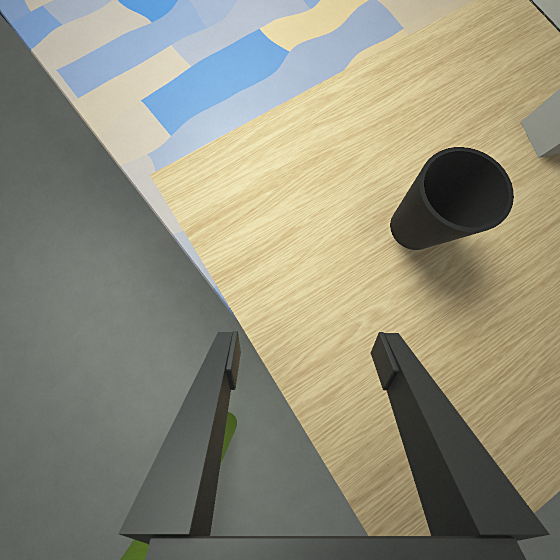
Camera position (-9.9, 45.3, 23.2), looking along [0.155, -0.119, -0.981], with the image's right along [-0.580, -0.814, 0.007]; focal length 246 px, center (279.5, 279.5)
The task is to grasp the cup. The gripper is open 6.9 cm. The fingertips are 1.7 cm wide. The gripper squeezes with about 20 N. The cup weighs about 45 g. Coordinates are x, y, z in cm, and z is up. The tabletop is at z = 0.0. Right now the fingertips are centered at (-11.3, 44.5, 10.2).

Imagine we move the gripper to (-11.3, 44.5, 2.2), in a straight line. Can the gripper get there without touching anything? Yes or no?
Yes

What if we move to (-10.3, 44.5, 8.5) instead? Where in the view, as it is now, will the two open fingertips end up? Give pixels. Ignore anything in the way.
(234, 325) and (351, 326)

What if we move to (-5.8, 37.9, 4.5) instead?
(281, 232) and (367, 232)
